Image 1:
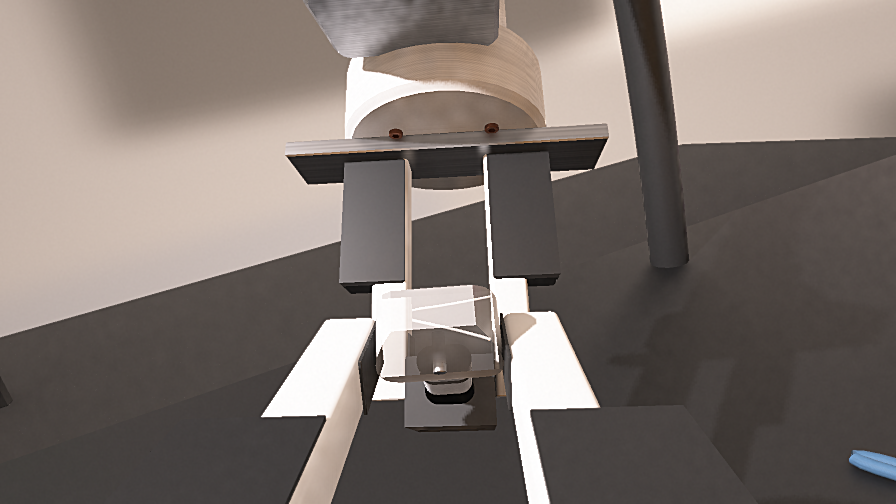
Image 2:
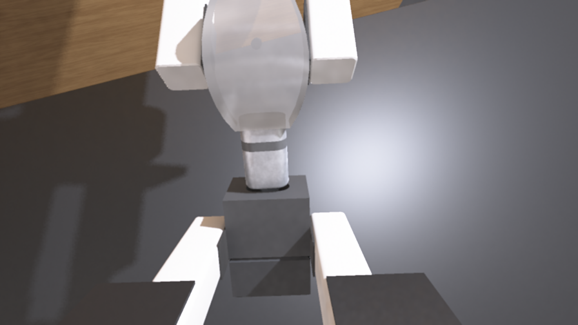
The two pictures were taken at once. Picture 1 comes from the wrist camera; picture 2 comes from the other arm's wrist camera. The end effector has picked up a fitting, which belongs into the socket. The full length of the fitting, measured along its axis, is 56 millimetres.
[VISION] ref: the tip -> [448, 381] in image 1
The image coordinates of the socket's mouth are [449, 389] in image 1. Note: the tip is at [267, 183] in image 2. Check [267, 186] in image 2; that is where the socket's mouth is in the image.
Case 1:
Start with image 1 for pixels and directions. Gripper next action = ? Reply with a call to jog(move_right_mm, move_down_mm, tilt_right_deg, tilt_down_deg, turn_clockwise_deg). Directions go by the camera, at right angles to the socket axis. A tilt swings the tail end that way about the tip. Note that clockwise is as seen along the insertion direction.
jog(0.2, 2.0, -1, 6, 3)
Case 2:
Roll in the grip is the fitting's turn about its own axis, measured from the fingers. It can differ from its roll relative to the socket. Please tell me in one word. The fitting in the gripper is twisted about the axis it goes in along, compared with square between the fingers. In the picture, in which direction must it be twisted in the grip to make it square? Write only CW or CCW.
CW
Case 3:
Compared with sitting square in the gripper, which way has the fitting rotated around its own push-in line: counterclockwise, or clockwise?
It has rotated counterclockwise, by 2 degrees.
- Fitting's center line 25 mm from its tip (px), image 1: [443, 356]
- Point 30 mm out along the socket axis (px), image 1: [441, 373]
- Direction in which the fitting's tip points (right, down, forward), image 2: [0.04, 0.91, 0.41]
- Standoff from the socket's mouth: 2.1 mm
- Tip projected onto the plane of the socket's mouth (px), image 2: [267, 189]
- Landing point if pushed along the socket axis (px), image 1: [449, 382]
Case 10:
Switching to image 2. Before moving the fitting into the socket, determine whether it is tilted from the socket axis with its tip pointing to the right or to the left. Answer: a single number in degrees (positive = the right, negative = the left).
+1
